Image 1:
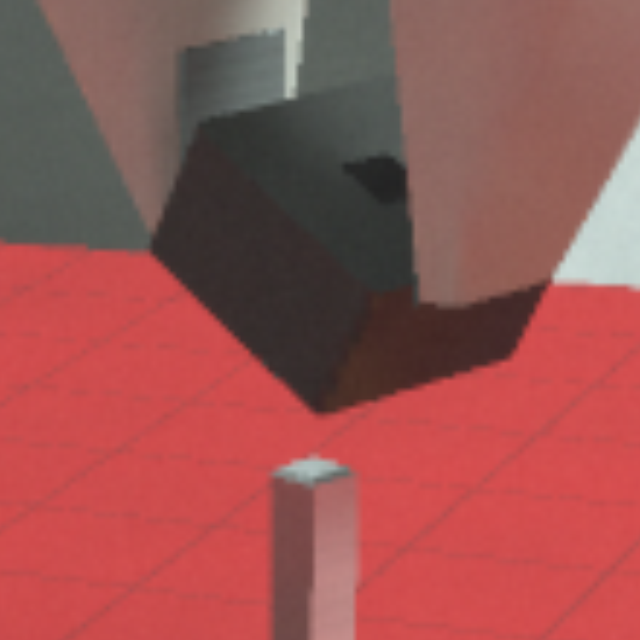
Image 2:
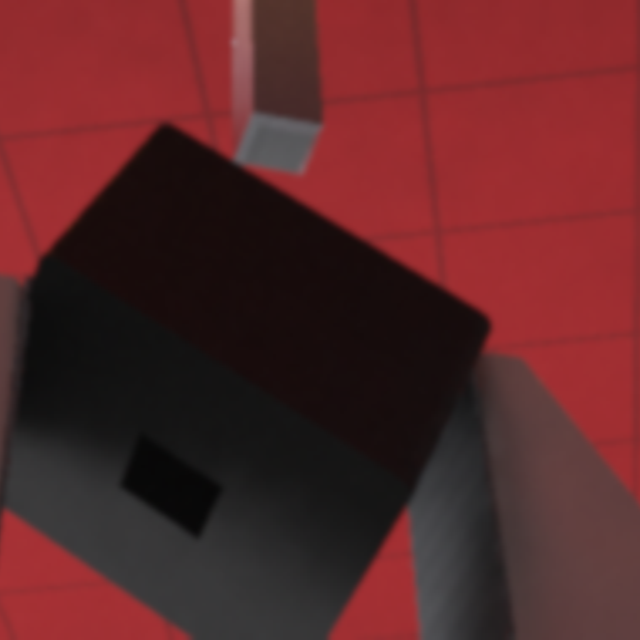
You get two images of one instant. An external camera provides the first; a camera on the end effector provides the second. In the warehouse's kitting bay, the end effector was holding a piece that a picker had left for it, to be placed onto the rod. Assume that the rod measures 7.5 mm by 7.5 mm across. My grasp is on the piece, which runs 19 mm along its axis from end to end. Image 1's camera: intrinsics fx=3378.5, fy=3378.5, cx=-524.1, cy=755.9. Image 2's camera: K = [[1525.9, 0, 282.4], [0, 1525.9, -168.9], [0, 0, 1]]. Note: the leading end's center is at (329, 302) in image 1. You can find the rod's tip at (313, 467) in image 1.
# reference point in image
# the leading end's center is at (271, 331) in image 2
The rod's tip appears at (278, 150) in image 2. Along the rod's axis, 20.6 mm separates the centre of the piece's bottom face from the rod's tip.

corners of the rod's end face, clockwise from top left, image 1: (279, 467), (313, 456), (348, 466), (313, 477)
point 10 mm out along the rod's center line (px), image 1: (314, 389)
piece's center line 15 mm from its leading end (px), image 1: (373, 204)
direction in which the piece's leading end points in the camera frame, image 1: [-0.17, 0.68, 0.71]
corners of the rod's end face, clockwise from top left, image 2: (258, 125), (314, 135), (297, 173), (242, 164)
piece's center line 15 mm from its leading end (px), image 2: (192, 452)
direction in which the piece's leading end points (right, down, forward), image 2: [0.43, -0.41, 0.80]
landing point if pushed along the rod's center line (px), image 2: (267, 159)
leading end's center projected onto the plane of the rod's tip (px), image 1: (327, 465)

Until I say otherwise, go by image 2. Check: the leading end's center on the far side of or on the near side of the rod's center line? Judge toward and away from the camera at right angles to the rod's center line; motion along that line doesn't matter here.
far side

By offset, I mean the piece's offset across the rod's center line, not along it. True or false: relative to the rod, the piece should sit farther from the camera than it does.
False

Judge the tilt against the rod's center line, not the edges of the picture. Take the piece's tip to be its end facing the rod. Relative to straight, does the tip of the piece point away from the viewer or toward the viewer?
away

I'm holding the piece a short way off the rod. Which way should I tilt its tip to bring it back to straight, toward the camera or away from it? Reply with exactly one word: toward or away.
toward

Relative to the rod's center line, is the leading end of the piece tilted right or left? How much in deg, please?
right, 27 degrees

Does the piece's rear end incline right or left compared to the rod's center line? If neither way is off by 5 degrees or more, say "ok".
left
